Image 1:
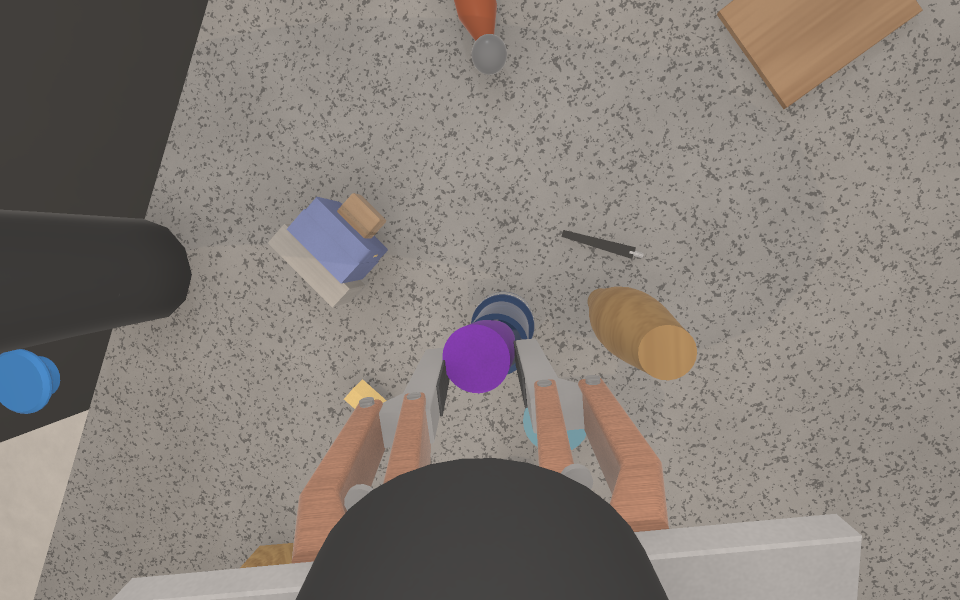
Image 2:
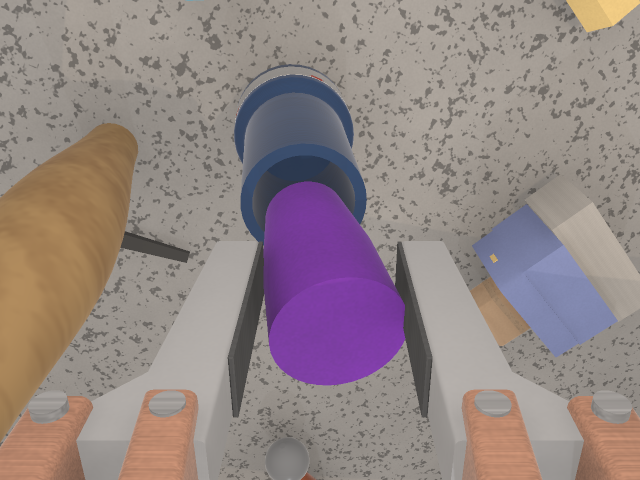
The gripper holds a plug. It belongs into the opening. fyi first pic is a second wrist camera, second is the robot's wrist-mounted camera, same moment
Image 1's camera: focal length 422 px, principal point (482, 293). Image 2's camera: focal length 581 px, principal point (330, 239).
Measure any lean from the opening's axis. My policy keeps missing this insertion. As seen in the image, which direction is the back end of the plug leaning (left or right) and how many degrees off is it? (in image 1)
Left, 5.3 degrees
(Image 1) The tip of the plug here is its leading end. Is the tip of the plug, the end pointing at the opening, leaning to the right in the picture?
Yes
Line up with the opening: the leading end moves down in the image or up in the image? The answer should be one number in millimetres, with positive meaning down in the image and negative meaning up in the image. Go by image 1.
3
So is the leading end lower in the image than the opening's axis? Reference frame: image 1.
no
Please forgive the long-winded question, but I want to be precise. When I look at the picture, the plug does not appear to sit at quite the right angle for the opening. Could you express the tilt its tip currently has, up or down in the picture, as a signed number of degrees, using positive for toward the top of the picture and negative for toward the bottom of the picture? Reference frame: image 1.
-3.3°
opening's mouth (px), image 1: (496, 345)
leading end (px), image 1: (495, 340)
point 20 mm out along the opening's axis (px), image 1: (492, 355)
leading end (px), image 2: (305, 216)
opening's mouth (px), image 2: (304, 203)
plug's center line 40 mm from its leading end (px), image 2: (334, 317)
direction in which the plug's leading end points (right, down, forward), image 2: [-0.19, -0.54, 0.82]
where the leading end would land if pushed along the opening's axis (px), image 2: (304, 213)
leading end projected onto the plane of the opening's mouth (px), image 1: (495, 339)
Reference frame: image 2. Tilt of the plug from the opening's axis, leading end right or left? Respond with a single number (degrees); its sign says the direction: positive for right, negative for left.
-4.5
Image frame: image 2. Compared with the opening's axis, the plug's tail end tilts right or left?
right
